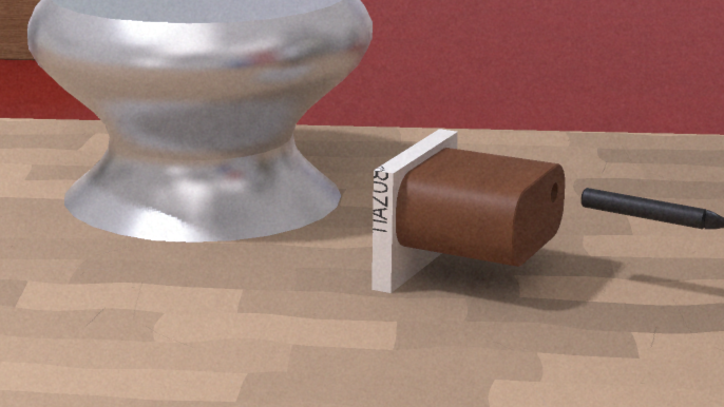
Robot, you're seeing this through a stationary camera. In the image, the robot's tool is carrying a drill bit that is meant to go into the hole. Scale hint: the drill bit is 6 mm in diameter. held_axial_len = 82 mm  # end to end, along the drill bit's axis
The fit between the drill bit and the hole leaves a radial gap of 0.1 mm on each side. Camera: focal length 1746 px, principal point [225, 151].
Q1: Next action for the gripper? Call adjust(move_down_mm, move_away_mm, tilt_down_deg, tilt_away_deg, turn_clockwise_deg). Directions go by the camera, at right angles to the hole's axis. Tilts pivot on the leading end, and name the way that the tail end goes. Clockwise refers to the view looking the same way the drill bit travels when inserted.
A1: adjust(0.0, 0.0, -2, -1, 0)

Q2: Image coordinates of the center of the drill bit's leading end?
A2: [583, 197]

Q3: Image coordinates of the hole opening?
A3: [554, 192]

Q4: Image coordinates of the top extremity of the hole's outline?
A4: [555, 182]

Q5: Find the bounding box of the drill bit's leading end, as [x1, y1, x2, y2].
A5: [580, 189, 585, 204]

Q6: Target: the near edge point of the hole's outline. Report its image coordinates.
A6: [551, 192]

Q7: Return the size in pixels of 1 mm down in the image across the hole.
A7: 3.3

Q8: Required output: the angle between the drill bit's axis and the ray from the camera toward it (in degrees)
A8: 74

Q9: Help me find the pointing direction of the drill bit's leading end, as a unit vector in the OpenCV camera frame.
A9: [-0.87, -0.16, 0.46]

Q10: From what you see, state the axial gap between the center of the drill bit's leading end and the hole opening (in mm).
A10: 9.1

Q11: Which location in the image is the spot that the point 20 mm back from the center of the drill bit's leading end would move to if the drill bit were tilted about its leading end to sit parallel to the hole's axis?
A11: [649, 207]

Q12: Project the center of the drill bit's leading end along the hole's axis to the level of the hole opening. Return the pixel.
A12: [554, 192]
